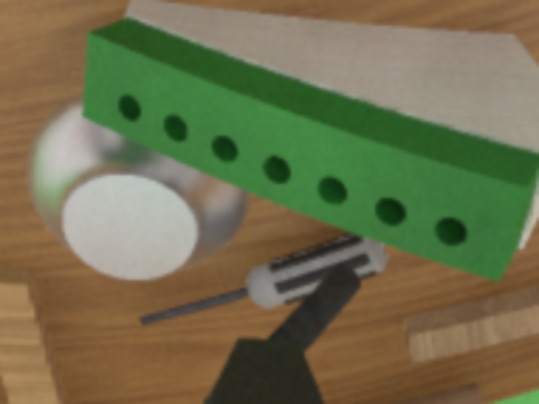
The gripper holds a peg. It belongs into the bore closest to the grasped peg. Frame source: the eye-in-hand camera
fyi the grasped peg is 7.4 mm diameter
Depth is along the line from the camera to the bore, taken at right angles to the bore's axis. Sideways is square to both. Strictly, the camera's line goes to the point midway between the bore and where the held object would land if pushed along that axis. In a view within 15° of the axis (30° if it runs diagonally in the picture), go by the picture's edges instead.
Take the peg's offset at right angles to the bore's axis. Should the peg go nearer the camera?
Yes

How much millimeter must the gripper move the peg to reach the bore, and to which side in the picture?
2.5 mm to the left

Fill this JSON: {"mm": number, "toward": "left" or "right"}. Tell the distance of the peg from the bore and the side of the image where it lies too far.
{"mm": 2.5, "toward": "right"}

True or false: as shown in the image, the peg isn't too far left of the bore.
True
